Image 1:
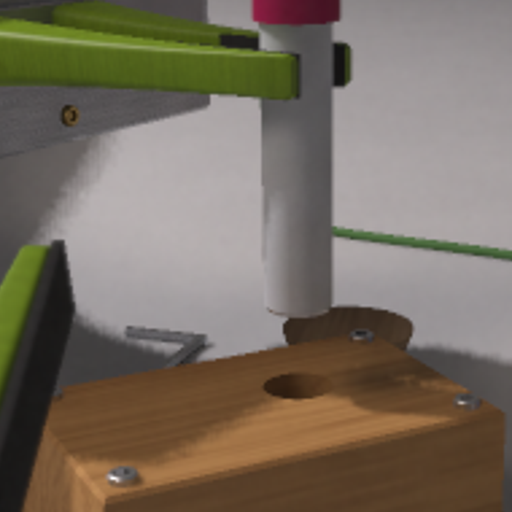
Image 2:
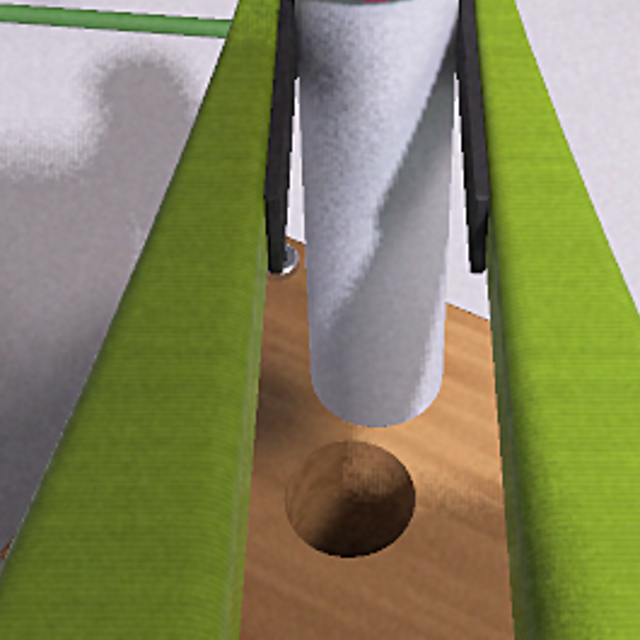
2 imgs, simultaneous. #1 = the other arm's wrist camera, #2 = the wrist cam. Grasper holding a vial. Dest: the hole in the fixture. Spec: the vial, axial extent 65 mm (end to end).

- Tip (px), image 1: (298, 307)
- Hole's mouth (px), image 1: (298, 386)
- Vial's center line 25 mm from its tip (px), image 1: (297, 183)
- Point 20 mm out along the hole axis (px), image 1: (297, 292)
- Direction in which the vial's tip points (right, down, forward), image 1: [-0.01, 0.95, 0.30]
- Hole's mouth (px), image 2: (350, 497)
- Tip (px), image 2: (376, 377)
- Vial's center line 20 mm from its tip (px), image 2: (376, 245)
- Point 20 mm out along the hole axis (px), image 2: (347, 383)
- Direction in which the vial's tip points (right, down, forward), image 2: [0.00, 0.79, 0.61]
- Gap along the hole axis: 18.0 mm
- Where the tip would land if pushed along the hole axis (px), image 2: (376, 478)
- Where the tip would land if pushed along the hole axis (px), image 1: (299, 393)

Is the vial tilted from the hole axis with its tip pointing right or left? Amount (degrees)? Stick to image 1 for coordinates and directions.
0°

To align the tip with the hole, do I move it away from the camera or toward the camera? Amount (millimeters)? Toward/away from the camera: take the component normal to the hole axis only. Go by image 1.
3.7 mm away

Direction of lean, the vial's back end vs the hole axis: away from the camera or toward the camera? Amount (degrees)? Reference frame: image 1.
0°

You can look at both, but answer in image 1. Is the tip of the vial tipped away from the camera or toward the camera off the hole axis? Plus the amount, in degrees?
0°
